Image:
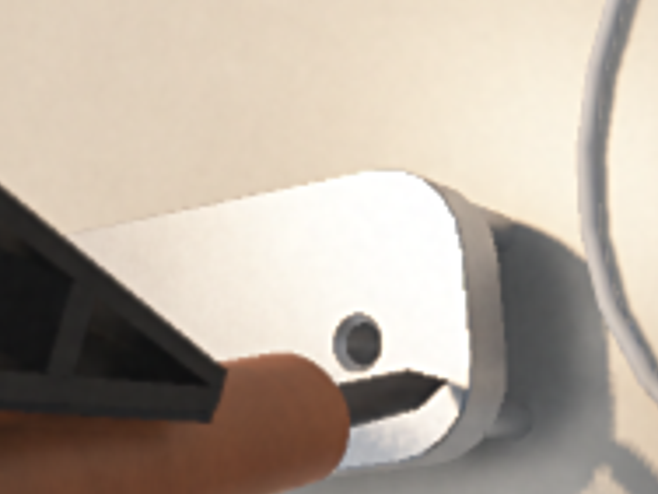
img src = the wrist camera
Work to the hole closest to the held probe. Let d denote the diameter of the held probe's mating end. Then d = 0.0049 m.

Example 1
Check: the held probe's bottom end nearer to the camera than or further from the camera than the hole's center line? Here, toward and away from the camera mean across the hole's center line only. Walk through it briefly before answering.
Tip at [445, 381], hole at [357, 343]
Gap along the axis ≈ 0.2 mm
Pushed straight in, it lands at [446, 381]
Its miss has a component of 93.0 px nearer to the camera
Scale that way ≈ 6.97 px/mm
Offset = 93.0 / 6.97 = 13.3 mm
Answer: nearer

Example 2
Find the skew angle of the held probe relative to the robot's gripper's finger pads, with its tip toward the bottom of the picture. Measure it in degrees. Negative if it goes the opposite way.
-11

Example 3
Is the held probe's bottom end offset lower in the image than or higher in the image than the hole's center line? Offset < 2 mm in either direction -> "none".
lower

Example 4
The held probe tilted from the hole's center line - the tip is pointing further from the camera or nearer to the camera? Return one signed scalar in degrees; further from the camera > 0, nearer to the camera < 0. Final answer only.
4
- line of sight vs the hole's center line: 39 degrees
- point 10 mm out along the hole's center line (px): [299, 333]
